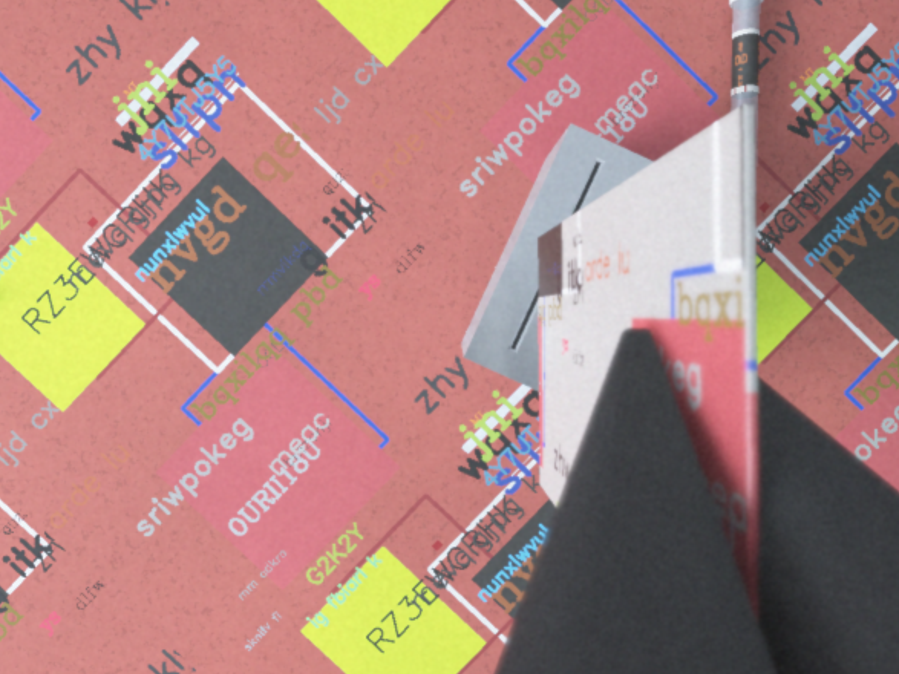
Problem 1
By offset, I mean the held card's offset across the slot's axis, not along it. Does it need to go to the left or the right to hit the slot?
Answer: right
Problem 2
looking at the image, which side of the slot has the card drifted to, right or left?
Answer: left
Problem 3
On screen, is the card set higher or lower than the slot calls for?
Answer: lower
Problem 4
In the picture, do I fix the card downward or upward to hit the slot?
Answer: Fix it upward in the picture.
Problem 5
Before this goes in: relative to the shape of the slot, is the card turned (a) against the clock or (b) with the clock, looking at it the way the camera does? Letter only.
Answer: a
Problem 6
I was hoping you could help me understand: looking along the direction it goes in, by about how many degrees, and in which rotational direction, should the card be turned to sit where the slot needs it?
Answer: 24.9° clockwise
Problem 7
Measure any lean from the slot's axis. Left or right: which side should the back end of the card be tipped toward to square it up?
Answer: Left
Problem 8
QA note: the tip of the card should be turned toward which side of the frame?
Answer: Right
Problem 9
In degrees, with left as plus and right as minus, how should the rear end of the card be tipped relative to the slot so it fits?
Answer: +3.2°
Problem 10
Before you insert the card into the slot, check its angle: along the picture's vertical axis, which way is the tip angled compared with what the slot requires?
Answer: Down
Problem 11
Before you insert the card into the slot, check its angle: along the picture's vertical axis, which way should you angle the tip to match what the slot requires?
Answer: Up
